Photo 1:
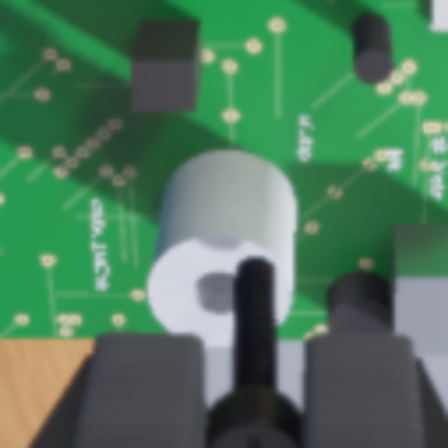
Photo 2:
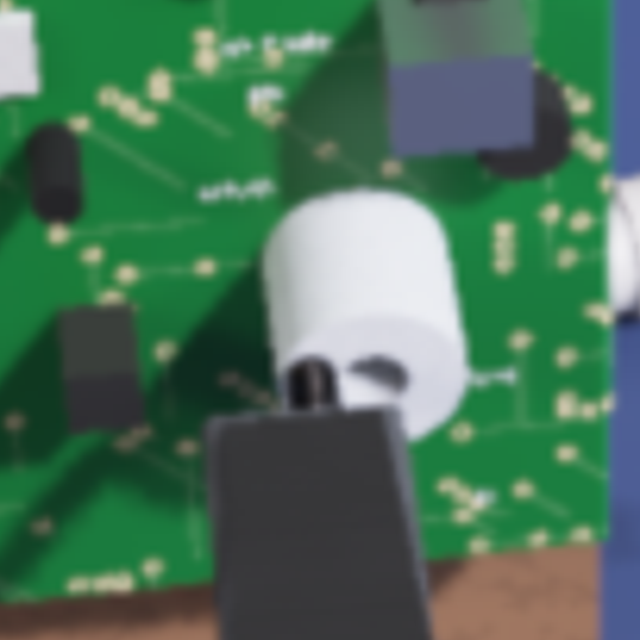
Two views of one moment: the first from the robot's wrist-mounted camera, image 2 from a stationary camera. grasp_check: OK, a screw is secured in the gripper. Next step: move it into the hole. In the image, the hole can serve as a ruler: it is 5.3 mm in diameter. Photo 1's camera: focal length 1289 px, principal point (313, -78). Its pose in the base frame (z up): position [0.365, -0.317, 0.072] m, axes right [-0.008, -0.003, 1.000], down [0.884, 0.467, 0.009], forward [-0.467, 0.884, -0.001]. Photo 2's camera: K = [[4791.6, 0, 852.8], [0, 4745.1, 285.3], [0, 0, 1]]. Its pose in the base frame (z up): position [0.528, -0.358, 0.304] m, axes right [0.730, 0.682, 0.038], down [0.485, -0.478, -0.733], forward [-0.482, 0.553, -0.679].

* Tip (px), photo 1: (255, 270)
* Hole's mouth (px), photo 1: (219, 293)
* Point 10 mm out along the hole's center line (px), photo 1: (211, 372)
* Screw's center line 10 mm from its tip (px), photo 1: (254, 350)
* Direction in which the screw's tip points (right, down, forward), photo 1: [-0.04, -0.43, 0.90]
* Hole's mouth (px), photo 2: (373, 381)
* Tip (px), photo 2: (310, 373)
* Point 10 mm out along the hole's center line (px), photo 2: (388, 478)
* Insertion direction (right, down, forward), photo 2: [-0.18, -0.67, 0.72]
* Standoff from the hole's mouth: 2 mm
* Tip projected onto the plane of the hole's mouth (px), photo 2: (307, 352)
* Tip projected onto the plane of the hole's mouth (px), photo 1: (256, 254)

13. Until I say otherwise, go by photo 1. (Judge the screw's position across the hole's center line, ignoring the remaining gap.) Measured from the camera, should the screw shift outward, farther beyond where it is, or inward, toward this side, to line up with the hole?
Outward

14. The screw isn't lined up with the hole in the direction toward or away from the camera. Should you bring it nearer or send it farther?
Farther

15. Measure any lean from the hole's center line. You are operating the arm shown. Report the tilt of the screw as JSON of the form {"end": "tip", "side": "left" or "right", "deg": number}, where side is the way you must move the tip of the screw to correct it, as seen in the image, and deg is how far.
{"end": "tip", "side": "right", "deg": 2.2}

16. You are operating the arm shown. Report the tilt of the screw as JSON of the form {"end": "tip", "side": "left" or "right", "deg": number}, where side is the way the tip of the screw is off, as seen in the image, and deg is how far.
{"end": "tip", "side": "left", "deg": 2.2}

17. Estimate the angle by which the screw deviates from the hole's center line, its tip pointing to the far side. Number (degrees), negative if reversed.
0.5

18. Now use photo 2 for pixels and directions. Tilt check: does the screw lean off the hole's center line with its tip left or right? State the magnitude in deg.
Hard to tell from this view: somewhere between 17.0 degrees left and 12.0 degrees right. I'd look again from closer, or from another side.

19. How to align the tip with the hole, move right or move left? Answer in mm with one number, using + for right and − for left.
4

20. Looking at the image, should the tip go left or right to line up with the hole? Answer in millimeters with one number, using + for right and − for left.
4
